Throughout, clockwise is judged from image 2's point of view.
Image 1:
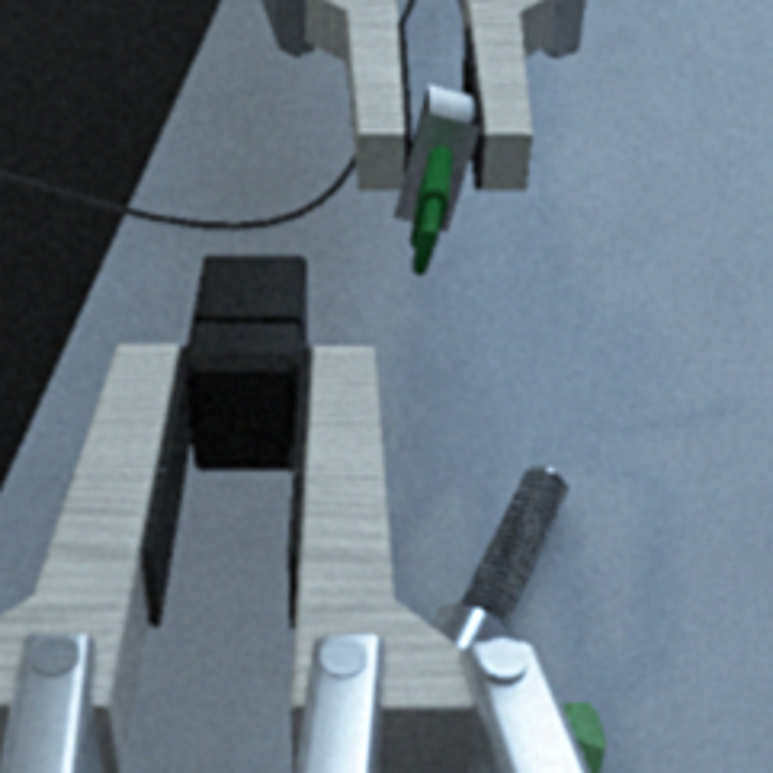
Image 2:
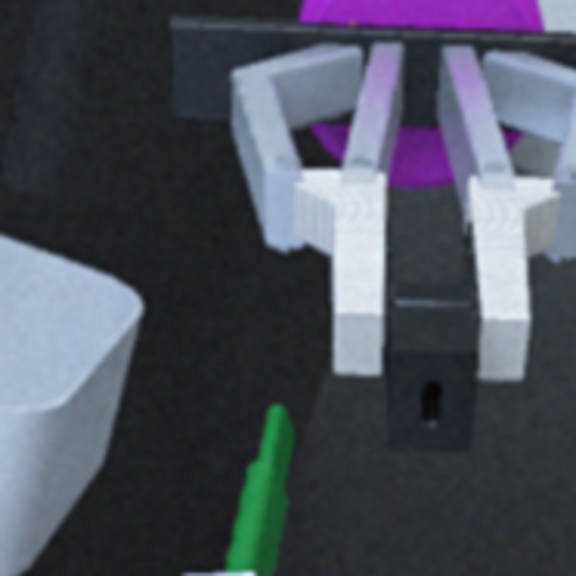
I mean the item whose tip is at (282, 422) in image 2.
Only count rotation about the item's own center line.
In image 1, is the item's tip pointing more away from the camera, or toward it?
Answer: toward
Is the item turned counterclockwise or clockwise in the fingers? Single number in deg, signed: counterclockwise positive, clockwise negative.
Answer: 14.5
